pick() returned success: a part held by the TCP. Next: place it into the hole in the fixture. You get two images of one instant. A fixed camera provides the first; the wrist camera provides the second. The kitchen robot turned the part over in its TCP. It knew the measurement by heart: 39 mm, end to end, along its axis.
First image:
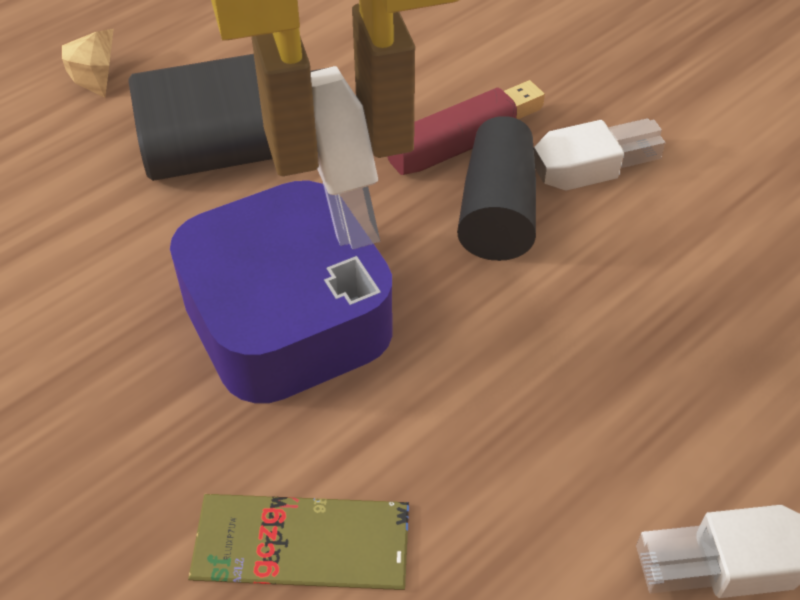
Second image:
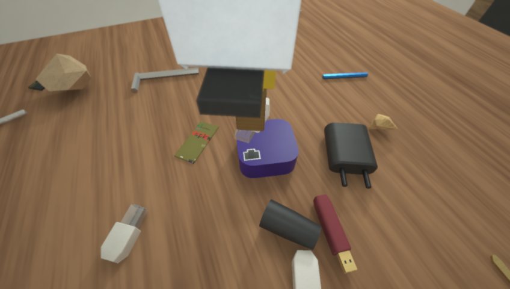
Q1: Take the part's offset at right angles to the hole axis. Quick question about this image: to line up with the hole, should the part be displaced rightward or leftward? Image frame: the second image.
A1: It should be displaced rightward.
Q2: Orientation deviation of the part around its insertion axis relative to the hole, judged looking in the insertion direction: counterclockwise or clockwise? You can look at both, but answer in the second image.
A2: clockwise
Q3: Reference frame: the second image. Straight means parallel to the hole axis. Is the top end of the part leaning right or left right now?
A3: Right
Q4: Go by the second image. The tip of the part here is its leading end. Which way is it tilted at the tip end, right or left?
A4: left
